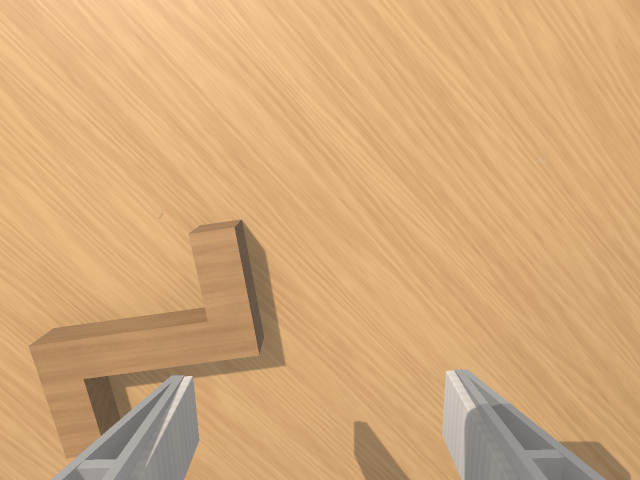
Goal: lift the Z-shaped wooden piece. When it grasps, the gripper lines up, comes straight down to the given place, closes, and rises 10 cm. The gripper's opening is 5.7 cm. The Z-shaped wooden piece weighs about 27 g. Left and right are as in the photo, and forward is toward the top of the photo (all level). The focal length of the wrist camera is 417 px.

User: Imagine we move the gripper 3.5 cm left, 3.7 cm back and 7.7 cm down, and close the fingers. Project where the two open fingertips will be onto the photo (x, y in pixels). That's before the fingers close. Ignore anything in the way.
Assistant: (169, 370) and (302, 368)

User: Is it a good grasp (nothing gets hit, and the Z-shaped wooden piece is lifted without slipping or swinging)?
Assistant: No

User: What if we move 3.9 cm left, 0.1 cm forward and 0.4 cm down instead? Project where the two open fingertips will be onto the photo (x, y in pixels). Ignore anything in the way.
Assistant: (35, 395) and (274, 390)

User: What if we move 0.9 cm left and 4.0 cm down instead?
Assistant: (203, 330) and (378, 327)

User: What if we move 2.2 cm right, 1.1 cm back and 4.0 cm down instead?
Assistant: (299, 360) and (471, 356)

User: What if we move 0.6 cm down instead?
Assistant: (204, 391) and (435, 386)
